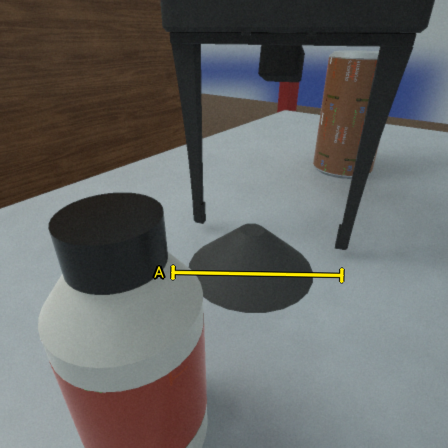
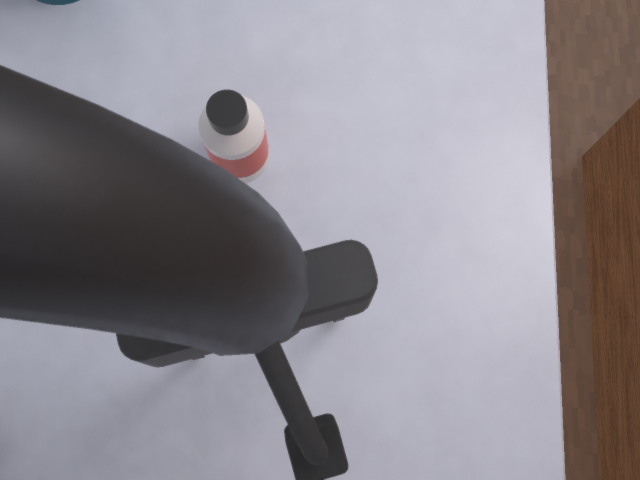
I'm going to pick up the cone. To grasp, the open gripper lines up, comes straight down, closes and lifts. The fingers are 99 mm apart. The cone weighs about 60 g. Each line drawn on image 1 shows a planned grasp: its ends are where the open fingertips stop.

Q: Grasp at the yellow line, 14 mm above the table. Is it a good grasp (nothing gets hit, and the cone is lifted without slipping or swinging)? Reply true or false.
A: false
